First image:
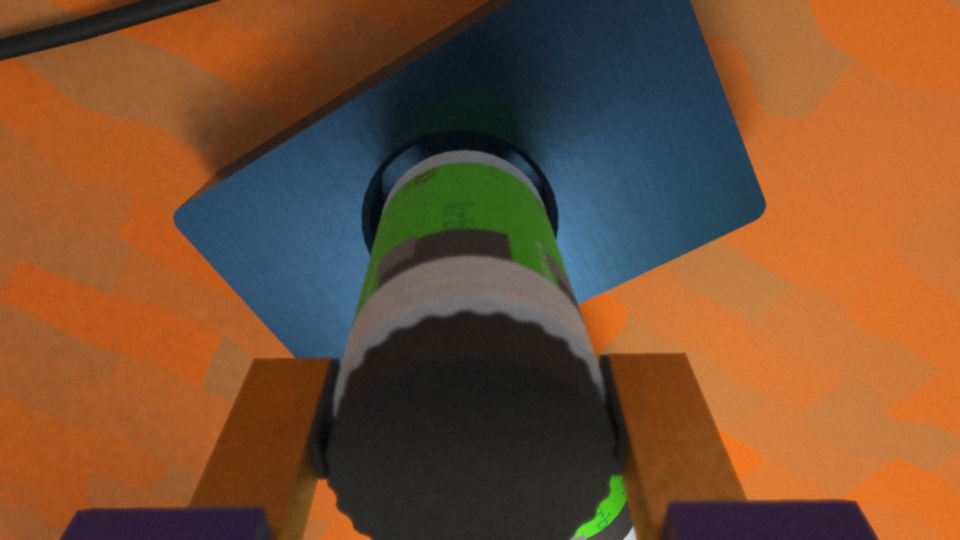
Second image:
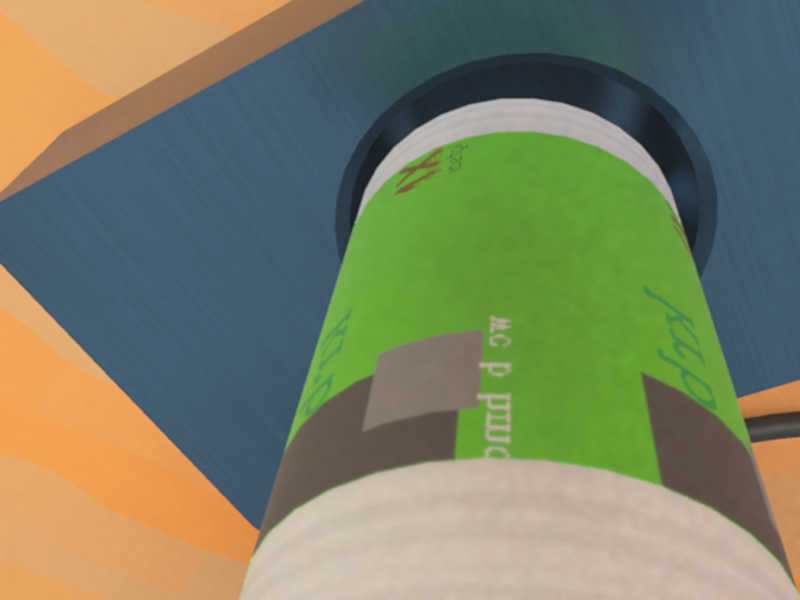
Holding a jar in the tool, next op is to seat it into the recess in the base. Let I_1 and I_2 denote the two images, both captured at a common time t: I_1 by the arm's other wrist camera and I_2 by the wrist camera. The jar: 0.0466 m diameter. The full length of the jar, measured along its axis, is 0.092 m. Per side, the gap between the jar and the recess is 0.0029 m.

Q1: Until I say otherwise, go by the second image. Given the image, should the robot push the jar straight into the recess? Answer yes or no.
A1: Yes. It's lined up and straight, so push it straight in.
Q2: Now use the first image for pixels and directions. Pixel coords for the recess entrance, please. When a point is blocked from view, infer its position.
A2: (460, 226)
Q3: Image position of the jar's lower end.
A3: (464, 227)
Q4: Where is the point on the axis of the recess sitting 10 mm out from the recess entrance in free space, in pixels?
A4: (459, 242)
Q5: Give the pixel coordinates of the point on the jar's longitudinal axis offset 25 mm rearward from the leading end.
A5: (465, 269)
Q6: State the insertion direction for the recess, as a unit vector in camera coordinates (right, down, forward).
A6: [-0.01, -0.49, 0.87]
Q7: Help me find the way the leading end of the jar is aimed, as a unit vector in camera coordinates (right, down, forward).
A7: [-0.04, -0.47, 0.88]
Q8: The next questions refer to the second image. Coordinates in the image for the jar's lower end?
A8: (512, 241)
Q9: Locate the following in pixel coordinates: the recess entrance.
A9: (520, 238)
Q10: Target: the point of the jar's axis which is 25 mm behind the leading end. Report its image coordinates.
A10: (512, 350)
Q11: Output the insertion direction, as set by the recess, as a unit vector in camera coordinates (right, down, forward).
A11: [0.08, -0.59, 0.80]
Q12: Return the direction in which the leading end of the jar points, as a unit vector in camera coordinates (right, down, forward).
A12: [0.11, -0.60, 0.79]
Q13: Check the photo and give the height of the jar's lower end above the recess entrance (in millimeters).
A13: 1
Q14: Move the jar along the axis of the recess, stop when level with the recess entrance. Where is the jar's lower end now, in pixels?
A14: (512, 238)
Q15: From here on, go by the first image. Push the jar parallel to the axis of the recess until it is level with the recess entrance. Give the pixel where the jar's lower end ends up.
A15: (464, 226)
